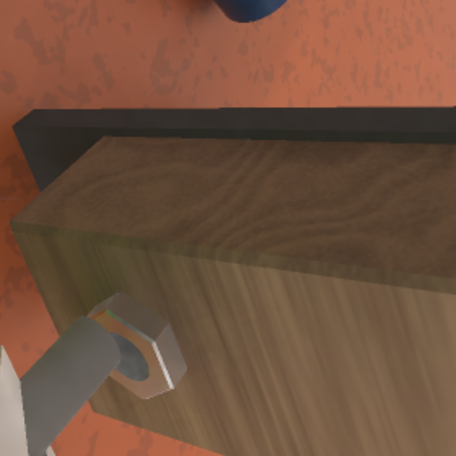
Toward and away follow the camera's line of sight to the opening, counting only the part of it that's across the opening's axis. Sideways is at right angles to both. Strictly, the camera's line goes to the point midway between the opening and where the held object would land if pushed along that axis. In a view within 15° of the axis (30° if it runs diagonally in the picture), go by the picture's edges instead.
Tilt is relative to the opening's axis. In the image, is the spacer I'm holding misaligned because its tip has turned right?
Yes
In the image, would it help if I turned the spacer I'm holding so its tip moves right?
No
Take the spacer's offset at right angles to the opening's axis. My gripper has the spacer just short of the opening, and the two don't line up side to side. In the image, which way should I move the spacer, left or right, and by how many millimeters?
Right, 4.6 mm
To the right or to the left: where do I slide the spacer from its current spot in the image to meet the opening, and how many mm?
To the right, 4.6 mm
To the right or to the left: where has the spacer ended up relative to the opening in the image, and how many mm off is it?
To the left, 4.6 mm
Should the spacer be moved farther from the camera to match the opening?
Yes
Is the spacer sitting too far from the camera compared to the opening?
No
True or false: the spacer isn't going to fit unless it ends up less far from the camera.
False
